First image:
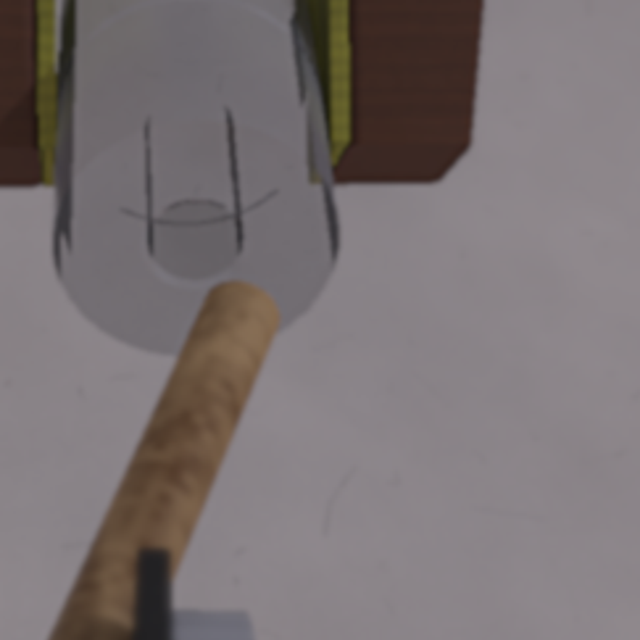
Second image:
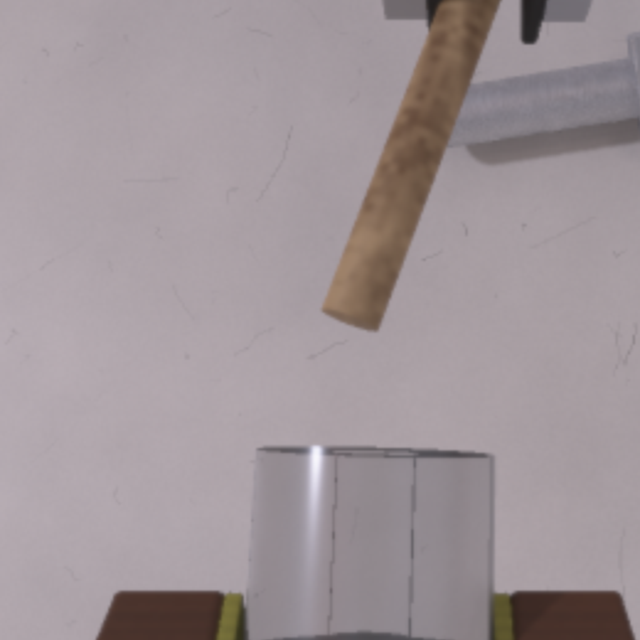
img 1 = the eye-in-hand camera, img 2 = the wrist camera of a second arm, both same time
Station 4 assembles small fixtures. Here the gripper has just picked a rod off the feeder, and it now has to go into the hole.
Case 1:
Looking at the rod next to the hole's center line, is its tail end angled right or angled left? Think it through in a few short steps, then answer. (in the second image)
Tip at (349, 320)
20 mm back along its center line: (433, 100)
If it were straight, that would be at (359, 85)
The difference has a component of 74.0 px right
At about 11.86 px/mm, that's 74.0 / 11.86 = 6.2 mm
Its tail end leans asin(6.2 / 20) = 18° that way, so its tip points left
Answer: Right

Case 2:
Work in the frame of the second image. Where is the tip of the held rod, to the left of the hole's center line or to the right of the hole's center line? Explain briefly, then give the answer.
Tip at (349, 320), hole at (376, 452)
Gap along the axis ≈ 10.2 mm
Pushed straight in, it lands at (344, 450)
Its miss has a component of 32.0 px left
Scale that way ≈ 12.74 px/mm
Offset = 32.0 / 12.74 = 2.5 mm
Answer: Left

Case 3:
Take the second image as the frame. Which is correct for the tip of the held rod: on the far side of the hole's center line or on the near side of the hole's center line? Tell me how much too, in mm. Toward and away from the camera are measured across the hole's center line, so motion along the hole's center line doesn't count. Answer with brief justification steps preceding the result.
The second image: tip at (349, 320), hole at (376, 452)
The first image: tip at (241, 313), hole at (195, 245)
Let g be the gap along the axis, d the offset away from the second image's camera, and s the offset to the right in the second image
s ≈ -2.5 mm
In the second image it looks 10.3 mm out along the axis: 1.0 g - 0.04 d = 10.3
In the first image it looks 4.2 mm out along the axis: 0.59 g + 0.81 d - 0.03 s = 4.2
Solving: g = 10.2 mm, d = -2.3 mm
Answer: 2.3 mm to the near side

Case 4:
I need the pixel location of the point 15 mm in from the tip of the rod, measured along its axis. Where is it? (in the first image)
(170, 475)

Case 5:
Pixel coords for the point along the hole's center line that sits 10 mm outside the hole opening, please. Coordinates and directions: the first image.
(200, 341)

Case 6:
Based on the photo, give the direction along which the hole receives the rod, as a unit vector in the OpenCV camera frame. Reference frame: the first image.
[0.01, -0.73, 0.68]

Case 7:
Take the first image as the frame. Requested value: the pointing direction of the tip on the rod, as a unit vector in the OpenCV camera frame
[0.32, -0.71, 0.63]

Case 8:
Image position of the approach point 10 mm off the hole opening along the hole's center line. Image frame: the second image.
(380, 328)

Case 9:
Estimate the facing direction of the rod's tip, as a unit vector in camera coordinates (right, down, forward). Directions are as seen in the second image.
[-0.34, 0.91, -0.25]

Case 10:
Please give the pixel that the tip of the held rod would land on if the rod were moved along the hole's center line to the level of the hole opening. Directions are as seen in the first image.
(233, 215)

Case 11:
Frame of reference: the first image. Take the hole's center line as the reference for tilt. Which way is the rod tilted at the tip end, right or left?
Right
